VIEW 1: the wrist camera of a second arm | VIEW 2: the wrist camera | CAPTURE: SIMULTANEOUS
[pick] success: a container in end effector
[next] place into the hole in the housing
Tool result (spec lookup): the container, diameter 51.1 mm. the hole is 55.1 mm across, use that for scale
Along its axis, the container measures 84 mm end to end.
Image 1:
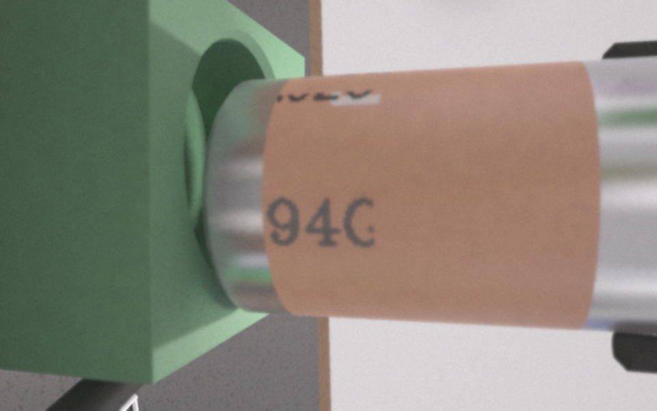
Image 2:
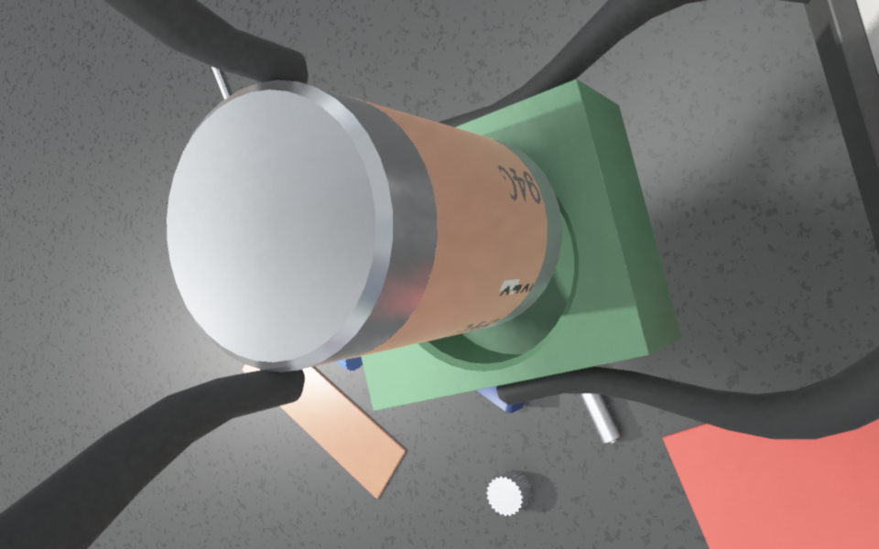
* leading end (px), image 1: [251, 196]
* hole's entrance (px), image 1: [247, 161]
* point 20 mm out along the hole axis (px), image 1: [331, 160]
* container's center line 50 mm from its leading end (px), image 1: [481, 196]
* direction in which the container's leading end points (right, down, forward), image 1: [-0.97, 0.00, 0.26]
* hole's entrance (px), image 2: [475, 264]
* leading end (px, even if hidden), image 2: [474, 233]
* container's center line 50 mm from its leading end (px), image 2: [371, 230]
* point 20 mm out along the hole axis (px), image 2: [440, 265]
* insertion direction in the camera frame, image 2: [0.48, -0.03, 0.88]
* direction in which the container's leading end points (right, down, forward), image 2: [0.48, -0.03, 0.88]
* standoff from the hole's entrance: 2 mm
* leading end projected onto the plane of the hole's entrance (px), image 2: [477, 233]
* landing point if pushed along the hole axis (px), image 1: [242, 196]

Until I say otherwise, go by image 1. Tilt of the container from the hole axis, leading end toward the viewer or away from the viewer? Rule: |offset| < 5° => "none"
none

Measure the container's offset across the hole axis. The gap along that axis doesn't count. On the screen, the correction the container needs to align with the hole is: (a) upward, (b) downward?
(a) upward

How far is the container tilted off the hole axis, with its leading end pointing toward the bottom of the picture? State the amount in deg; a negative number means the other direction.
0

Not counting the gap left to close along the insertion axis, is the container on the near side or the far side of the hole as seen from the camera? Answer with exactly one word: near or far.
near

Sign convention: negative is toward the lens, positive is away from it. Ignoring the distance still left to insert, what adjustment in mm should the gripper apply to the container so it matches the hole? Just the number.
3
